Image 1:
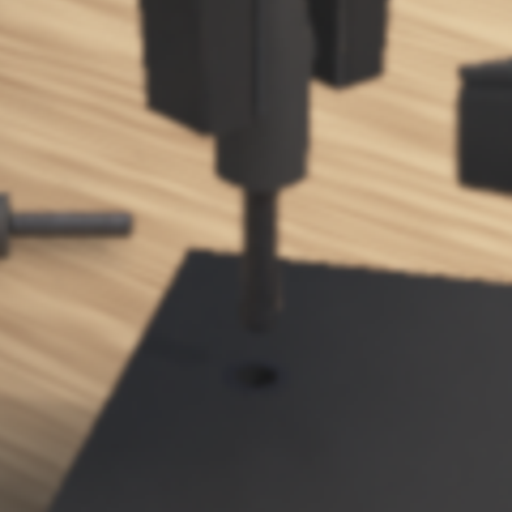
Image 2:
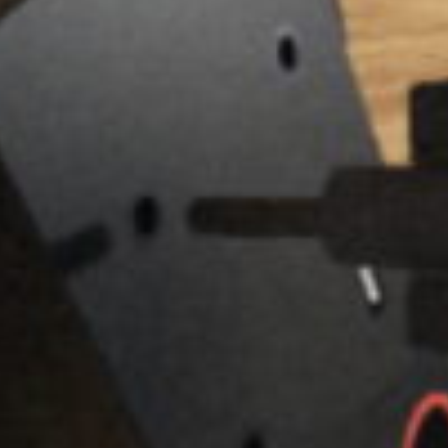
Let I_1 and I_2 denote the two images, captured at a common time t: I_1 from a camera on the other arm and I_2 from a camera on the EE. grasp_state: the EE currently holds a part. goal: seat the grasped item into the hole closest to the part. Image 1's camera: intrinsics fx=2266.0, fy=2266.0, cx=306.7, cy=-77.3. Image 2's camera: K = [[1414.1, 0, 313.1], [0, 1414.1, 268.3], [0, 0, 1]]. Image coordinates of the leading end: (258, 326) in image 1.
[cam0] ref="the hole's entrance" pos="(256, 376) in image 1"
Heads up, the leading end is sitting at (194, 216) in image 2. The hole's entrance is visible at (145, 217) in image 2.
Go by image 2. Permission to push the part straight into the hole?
Yes. It's lined up and straight, so push it straight in.
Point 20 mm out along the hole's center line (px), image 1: (258, 205)
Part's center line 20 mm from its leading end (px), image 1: (261, 152)
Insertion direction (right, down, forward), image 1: [-0.02, 0.94, 0.33]
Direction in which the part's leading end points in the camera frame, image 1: [-0.02, 0.94, 0.34]
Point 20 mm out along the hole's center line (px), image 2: (306, 216)
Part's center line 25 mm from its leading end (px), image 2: (409, 216)
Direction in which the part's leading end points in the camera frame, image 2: [-0.85, -0.02, 0.52]
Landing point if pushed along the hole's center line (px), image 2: (147, 216)
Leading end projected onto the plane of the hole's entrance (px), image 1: (258, 377)
